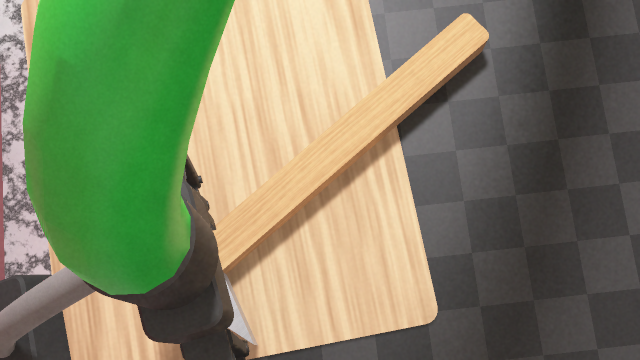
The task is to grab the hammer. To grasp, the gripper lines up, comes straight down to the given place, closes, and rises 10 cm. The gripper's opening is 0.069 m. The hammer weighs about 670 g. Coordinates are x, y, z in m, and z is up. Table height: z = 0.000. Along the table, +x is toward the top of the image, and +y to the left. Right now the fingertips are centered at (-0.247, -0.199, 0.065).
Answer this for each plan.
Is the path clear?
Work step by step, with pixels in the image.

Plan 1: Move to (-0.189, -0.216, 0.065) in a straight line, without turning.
Path of the gripper's tip: (216, 288) to (246, 192)
Height above the table: 0.065 m to 0.065 m
Nothing is in the way.
Answer: Yes
